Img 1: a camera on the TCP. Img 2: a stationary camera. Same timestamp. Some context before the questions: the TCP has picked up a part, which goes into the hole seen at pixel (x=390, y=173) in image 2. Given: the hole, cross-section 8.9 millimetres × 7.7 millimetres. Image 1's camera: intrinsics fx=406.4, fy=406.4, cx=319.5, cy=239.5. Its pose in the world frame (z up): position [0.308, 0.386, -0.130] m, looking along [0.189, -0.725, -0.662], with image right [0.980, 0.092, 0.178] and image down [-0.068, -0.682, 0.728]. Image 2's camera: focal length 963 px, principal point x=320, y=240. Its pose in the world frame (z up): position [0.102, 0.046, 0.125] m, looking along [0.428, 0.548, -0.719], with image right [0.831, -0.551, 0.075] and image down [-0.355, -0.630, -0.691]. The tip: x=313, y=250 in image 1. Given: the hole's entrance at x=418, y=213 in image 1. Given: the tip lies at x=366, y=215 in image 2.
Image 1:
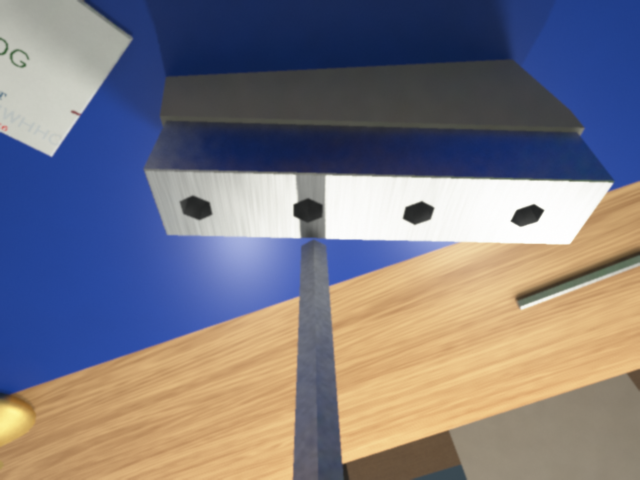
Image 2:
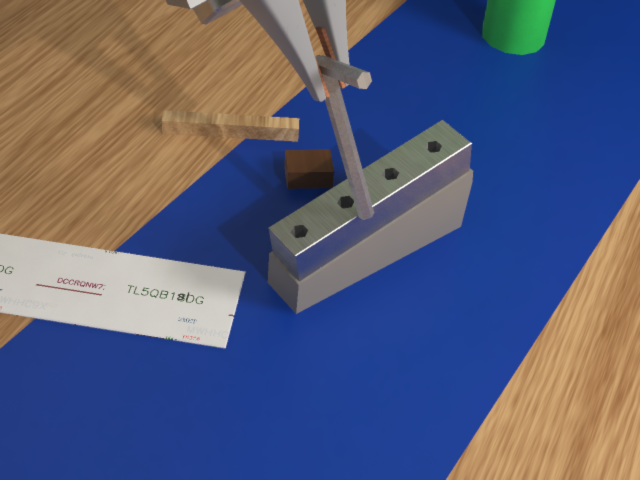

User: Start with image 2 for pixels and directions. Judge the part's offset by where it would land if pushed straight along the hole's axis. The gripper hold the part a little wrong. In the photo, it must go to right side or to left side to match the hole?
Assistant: Right side
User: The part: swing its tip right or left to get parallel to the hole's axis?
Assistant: left
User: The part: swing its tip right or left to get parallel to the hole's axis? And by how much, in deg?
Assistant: left, 11 degrees
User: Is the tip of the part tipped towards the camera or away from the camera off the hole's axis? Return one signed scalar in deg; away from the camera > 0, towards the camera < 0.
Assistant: -16
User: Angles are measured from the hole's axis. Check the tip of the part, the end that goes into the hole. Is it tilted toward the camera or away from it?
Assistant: Toward the camera
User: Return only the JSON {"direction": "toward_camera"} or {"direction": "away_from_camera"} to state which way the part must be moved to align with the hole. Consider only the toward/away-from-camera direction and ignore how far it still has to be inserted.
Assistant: {"direction": "away_from_camera"}
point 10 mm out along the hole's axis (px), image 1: x=425, y=241
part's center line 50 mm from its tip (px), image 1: x=316, y=392
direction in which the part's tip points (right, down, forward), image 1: [-0.02, -0.47, 0.88]
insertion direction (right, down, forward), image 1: [0.00, -0.74, 0.68]
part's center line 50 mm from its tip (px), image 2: x=342, y=129
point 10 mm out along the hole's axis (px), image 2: x=390, y=160
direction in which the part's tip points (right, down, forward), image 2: [0.25, 0.78, 0.57]
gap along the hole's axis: 1.3 mm
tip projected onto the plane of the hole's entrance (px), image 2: x=366, y=217
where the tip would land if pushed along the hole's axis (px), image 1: x=313, y=247
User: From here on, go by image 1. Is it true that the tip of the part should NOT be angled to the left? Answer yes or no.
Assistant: yes
